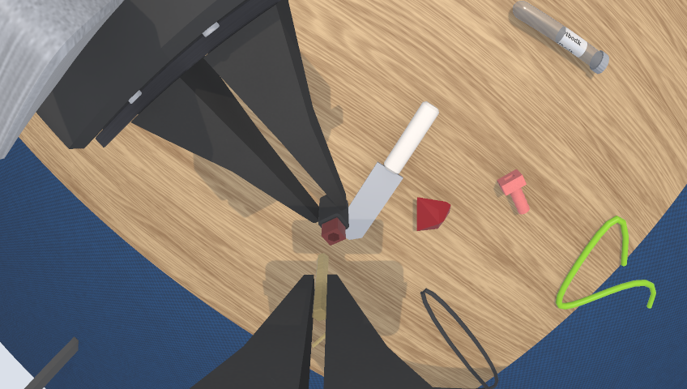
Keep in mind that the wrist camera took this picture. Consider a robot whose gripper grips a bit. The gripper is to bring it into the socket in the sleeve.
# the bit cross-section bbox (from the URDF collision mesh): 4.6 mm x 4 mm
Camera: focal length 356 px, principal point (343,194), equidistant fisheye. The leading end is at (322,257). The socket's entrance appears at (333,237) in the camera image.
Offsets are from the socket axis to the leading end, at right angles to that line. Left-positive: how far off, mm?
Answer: 4 mm
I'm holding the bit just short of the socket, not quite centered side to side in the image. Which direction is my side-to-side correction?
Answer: Rightward.
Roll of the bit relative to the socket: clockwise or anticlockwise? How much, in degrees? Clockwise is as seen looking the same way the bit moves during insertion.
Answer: Can't tell exactly from this view: somewhere between 38° clockwise and 8° clockwise. I'd look again from closer, or from another side.
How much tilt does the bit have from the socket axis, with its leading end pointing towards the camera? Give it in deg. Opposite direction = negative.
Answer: -25
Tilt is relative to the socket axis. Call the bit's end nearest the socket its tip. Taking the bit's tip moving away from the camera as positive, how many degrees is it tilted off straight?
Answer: 25°
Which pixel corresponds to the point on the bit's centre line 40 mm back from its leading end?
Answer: (319,314)
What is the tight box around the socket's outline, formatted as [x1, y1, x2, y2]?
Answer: [327, 232, 339, 241]
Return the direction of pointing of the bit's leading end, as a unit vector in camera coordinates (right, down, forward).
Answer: [-0.03, -0.23, 0.97]
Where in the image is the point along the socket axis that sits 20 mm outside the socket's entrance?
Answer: (333,275)
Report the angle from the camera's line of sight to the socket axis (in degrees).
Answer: 45°
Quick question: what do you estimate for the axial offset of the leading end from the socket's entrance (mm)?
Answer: 11 mm
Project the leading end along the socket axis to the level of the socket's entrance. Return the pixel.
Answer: (323,236)
